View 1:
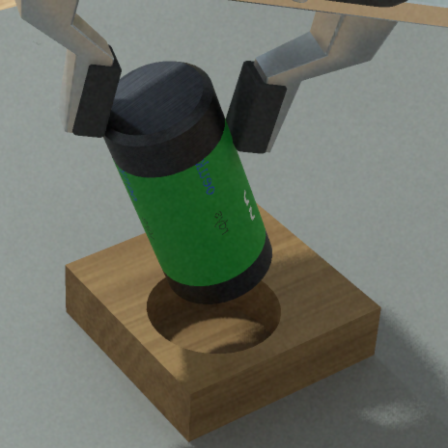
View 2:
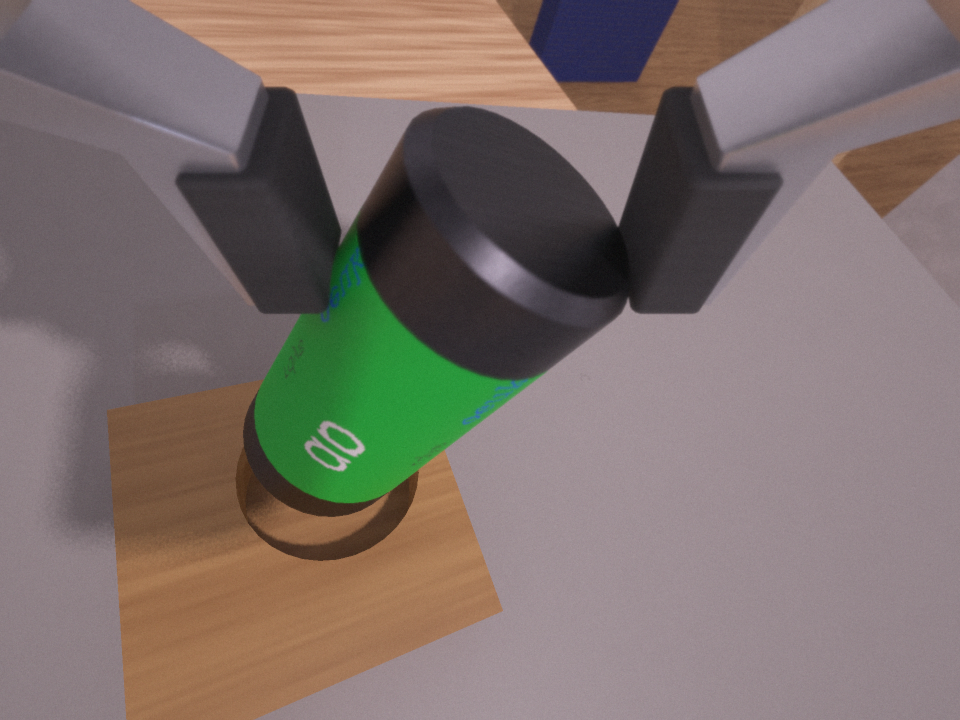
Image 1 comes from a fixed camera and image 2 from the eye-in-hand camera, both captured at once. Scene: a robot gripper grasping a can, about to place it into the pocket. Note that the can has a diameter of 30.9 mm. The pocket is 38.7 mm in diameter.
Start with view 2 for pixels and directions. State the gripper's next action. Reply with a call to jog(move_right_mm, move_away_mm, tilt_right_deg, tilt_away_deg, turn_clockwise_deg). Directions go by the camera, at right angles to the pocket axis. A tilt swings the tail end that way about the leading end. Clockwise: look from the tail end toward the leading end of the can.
jog(1.4, -0.2, -20, -1, 0)
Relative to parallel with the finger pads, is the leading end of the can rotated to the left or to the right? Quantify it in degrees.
left, 33°
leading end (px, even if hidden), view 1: (220, 266)
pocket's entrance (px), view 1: (213, 308)
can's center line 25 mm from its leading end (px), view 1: (196, 207)
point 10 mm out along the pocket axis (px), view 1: (215, 281)
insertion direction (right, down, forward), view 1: [0.03, 0.79, 0.62]
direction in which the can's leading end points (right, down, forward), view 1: [0.34, 0.66, 0.67]
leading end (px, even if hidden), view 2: (325, 441)
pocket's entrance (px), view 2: (331, 468)
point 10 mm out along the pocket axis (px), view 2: (332, 451)
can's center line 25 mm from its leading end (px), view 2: (378, 380)
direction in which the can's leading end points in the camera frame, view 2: [-0.55, 0.50, 0.67]
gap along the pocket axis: 15.5 mm
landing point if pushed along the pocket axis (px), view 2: (325, 467)
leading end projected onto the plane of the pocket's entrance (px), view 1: (218, 307)
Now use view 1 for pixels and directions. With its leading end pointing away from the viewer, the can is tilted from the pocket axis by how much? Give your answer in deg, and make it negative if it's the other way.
10
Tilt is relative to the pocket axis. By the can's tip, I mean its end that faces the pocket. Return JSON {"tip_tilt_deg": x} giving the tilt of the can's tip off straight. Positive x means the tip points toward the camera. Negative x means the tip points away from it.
{"tip_tilt_deg": -10}
